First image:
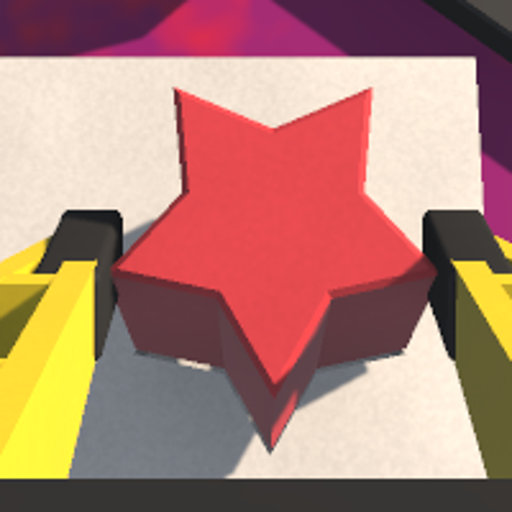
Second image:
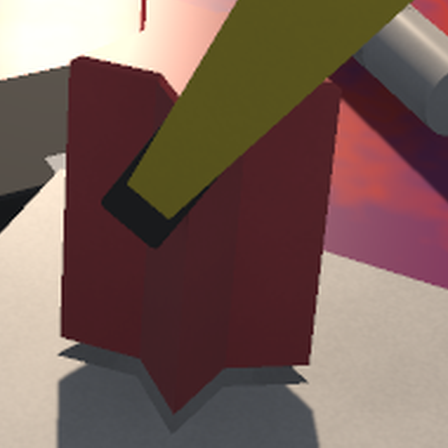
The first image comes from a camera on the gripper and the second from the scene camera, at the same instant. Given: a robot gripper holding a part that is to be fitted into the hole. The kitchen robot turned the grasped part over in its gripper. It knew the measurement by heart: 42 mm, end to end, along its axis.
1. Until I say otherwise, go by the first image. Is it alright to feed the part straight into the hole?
Yes. It's lined up and straight, so slide it straight in.
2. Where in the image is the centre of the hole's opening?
(269, 309)
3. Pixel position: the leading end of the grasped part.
(270, 306)
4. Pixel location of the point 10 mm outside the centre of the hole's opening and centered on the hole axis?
(270, 292)
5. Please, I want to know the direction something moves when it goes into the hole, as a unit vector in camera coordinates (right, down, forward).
[0.00, 0.37, 0.93]
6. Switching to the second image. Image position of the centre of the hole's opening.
(186, 341)
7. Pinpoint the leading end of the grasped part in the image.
(188, 328)
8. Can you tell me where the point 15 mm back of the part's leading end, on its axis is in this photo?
(195, 234)
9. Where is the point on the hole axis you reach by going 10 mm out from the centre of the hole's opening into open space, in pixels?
(191, 279)
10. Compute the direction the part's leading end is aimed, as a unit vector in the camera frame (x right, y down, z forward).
[-0.07, 0.90, 0.42]
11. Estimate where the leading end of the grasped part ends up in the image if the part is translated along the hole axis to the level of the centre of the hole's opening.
(187, 341)
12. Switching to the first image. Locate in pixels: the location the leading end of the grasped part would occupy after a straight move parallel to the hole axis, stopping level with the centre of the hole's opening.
(270, 310)
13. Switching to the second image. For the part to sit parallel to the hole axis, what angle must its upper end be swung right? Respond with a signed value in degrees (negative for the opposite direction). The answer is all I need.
0.0
